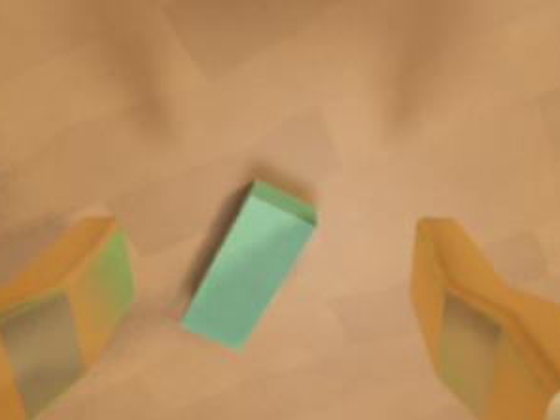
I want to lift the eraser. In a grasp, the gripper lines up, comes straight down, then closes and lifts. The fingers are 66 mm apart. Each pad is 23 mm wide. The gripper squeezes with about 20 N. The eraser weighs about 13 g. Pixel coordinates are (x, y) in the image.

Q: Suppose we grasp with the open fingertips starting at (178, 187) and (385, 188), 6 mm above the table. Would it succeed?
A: No
